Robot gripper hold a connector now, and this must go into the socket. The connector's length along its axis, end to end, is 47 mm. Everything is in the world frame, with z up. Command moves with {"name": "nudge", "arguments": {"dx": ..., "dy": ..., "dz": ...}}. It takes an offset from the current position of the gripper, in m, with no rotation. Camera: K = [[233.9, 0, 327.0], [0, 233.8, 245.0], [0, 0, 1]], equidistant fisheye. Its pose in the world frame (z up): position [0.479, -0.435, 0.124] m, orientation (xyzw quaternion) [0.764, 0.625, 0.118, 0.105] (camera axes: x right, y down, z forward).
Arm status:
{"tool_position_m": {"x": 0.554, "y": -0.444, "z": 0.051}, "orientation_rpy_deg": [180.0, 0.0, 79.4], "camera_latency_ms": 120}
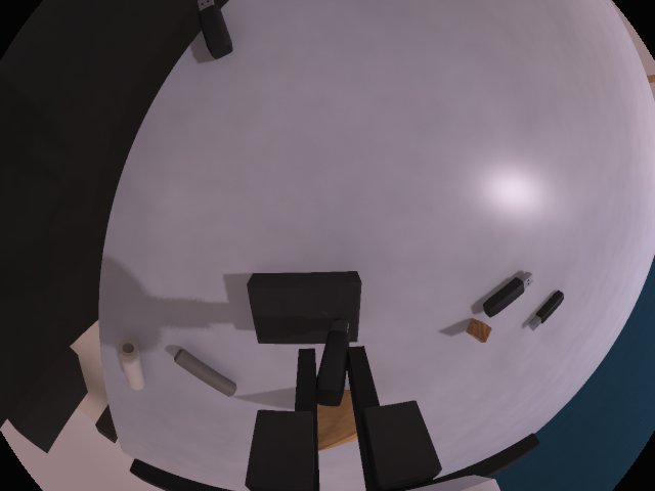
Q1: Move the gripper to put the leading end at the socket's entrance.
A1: {"name": "nudge", "arguments": {"dx": 0.002, "dy": 0.000, "dz": -0.002}}
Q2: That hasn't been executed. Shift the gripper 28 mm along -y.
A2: {"name": "nudge", "arguments": {"dx": 0.000, "dy": -0.028, "dz": 0.000}}
